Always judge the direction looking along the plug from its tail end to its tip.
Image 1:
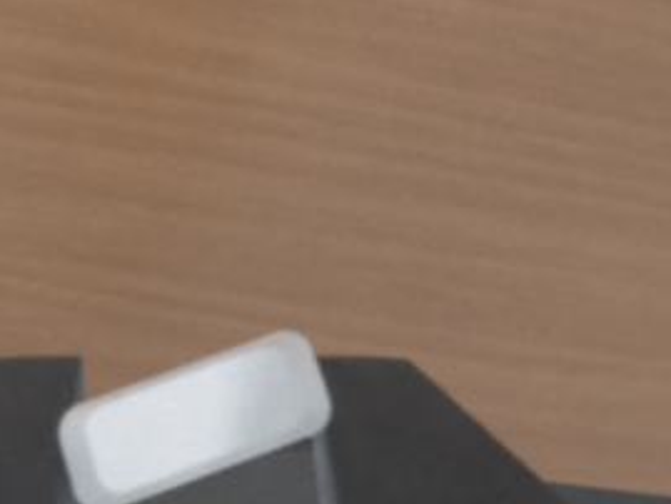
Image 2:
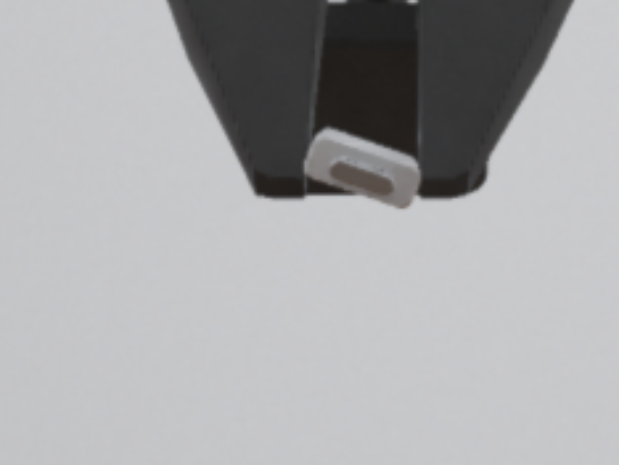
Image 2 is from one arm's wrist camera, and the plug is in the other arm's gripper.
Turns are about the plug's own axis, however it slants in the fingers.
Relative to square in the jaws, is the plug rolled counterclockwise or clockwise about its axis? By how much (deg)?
19 degrees counterclockwise

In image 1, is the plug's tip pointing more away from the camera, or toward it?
Away
